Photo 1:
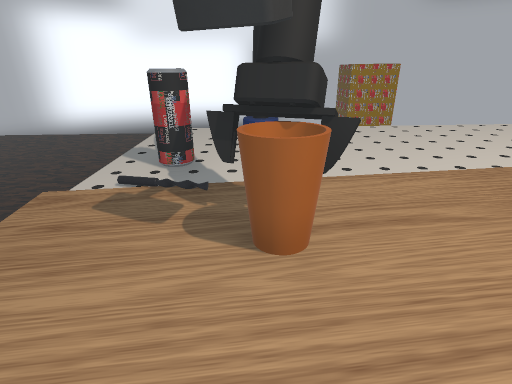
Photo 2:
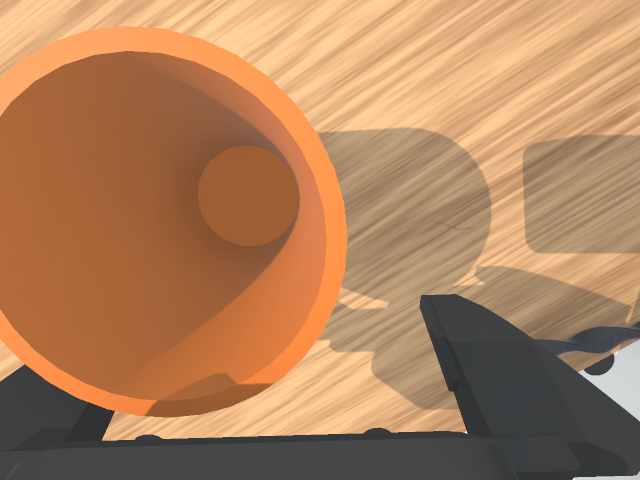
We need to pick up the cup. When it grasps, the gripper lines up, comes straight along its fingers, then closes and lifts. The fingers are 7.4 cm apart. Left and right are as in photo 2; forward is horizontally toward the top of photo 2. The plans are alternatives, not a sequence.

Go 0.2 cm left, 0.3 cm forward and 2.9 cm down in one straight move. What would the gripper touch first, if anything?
The cup

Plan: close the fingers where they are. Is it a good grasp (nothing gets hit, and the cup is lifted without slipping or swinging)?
No.
